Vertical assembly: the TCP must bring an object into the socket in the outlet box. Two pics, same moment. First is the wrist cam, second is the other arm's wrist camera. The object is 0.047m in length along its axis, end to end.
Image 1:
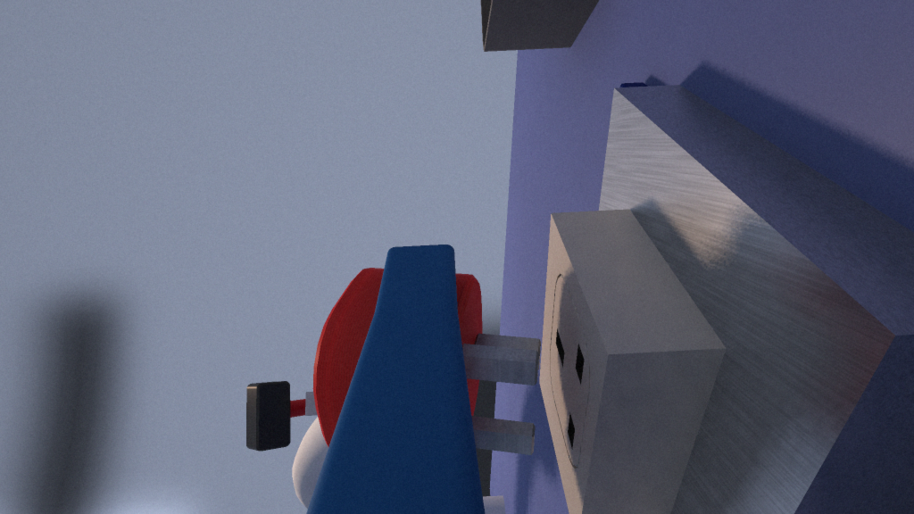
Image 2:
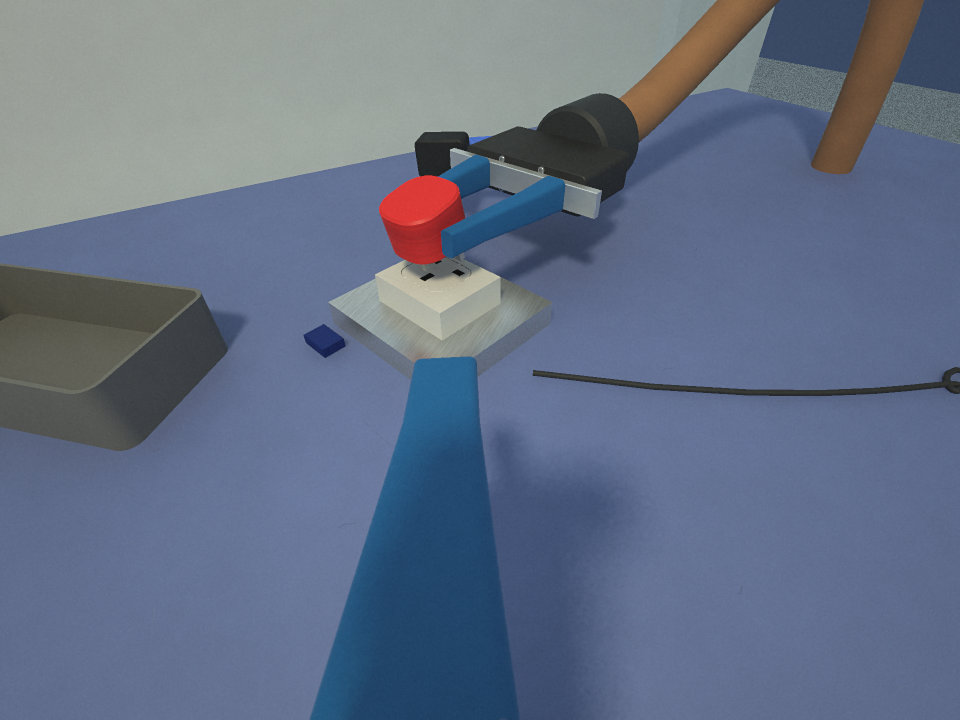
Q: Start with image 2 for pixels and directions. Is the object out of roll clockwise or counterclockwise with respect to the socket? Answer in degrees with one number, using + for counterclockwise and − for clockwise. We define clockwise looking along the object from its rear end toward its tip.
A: 2.7
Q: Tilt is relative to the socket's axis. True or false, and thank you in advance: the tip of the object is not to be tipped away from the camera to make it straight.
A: True
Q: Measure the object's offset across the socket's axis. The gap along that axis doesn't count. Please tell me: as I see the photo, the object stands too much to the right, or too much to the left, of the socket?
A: Too much to the right
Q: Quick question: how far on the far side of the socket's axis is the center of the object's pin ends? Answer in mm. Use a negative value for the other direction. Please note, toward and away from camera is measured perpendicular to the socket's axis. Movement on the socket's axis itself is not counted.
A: 1.7
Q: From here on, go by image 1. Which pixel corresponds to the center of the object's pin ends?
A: [538, 375]
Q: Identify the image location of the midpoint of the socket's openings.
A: [566, 368]
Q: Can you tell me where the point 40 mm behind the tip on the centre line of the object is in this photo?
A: [378, 359]
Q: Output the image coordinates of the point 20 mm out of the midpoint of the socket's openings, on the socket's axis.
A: [483, 373]
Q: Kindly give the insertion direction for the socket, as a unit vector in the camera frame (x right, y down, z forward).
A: [1.00, -0.05, 0.01]
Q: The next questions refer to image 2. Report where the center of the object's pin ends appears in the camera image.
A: [437, 261]
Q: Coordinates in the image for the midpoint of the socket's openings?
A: [436, 272]
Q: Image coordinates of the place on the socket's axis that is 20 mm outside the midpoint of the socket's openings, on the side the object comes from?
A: [433, 244]
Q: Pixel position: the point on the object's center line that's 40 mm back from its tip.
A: [421, 207]
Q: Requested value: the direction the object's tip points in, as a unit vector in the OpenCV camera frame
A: [0.16, 0.61, 0.77]
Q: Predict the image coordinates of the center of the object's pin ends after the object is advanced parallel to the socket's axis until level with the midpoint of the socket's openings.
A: [438, 270]
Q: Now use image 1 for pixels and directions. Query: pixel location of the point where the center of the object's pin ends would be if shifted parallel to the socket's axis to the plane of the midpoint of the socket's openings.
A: [568, 374]
